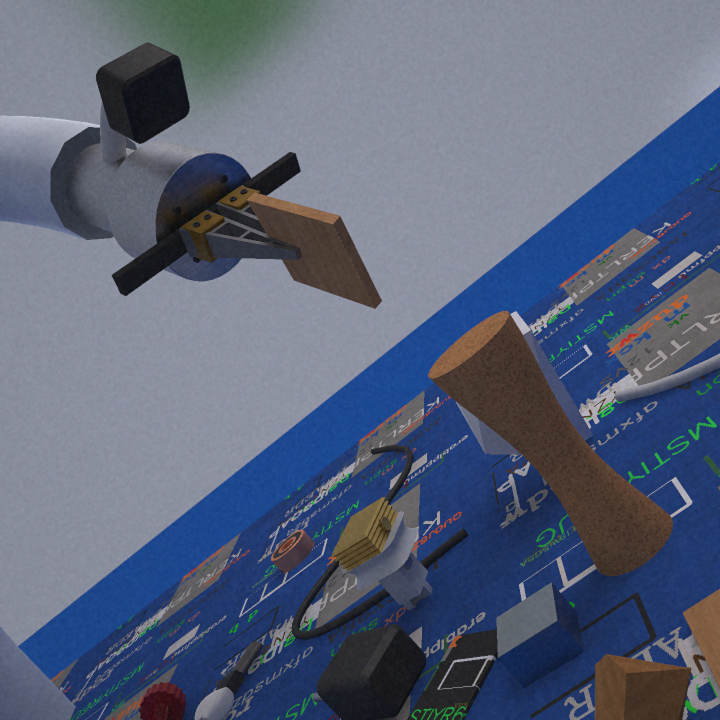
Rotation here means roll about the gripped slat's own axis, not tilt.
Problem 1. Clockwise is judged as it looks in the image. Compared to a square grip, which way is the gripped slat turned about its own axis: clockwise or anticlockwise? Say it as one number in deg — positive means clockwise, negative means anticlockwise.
-12
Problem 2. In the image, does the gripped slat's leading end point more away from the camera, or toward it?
toward
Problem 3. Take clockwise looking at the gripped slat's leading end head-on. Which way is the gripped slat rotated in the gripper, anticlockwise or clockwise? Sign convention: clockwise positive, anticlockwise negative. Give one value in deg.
-12
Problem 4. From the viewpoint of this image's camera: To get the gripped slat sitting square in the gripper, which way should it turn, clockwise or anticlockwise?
clockwise
